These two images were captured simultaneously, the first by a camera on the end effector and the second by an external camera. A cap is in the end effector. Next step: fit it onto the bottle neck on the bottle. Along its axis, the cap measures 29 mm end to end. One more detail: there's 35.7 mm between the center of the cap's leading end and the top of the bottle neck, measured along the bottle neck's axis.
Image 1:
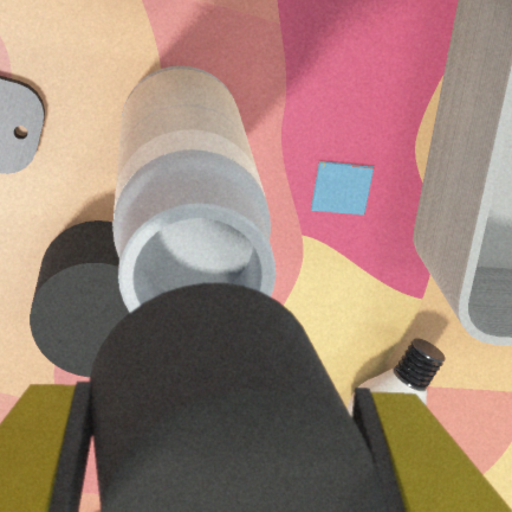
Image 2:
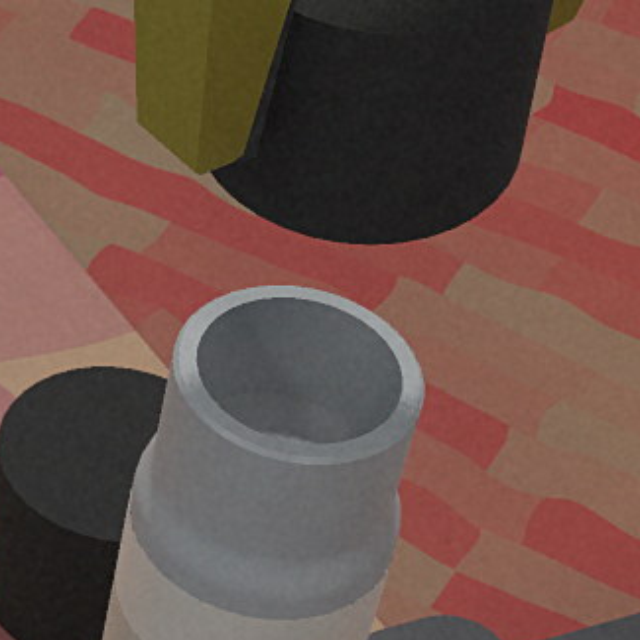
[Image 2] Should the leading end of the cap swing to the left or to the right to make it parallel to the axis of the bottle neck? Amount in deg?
4 degrees left

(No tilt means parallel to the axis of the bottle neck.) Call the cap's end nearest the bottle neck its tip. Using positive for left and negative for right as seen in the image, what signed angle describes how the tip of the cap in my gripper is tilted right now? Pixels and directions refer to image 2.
-4°
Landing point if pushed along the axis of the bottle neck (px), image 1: [193, 282]
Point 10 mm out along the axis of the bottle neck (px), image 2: [315, 307]
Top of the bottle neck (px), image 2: [299, 369]

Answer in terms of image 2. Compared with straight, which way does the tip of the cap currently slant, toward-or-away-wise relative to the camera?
Away from the camera

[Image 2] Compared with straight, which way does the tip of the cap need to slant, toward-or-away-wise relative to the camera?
Toward the camera

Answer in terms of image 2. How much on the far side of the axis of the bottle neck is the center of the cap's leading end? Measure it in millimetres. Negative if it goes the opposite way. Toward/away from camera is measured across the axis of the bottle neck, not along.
1.2

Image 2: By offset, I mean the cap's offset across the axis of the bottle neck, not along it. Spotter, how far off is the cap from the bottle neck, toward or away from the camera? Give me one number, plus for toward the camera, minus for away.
-1.2 mm
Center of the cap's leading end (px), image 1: [203, 384]
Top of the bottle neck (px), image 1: [197, 278]
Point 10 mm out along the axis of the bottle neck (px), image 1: [200, 302]
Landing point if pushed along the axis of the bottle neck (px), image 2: [299, 362]
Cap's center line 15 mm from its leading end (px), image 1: [221, 442]
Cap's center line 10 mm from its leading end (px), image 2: [367, 58]
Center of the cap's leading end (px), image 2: [357, 127]
